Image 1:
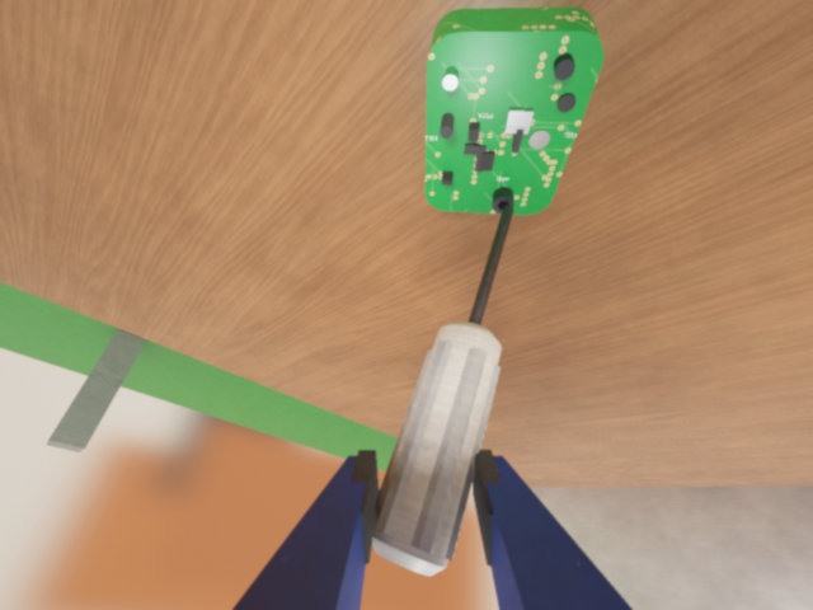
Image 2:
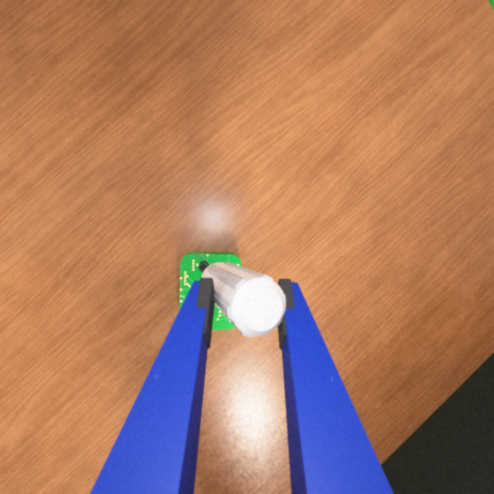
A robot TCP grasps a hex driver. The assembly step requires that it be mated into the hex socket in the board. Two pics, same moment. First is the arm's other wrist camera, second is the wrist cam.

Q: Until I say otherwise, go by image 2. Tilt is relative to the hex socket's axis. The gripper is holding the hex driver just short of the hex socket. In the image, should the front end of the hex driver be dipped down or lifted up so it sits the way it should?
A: up
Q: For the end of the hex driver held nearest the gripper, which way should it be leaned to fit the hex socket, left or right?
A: left
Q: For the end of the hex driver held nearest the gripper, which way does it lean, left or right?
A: right
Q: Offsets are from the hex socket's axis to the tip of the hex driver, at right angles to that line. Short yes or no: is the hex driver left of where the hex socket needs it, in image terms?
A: Yes
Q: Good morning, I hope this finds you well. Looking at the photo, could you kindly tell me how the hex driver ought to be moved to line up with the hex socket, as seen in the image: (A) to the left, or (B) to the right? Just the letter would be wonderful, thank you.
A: B
